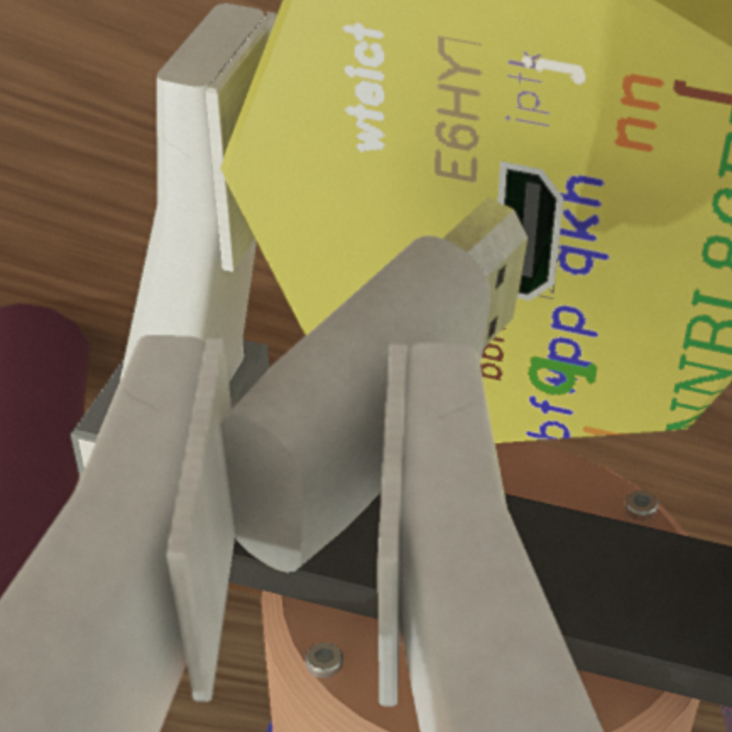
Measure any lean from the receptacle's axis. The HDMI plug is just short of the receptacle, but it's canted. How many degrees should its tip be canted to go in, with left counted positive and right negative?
+17°
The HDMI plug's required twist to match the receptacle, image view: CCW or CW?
CCW
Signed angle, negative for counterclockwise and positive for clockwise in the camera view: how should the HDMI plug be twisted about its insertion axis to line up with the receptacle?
-5°
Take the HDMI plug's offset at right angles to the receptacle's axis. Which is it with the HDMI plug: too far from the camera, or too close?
Too close to the camera, 4.3 mm.
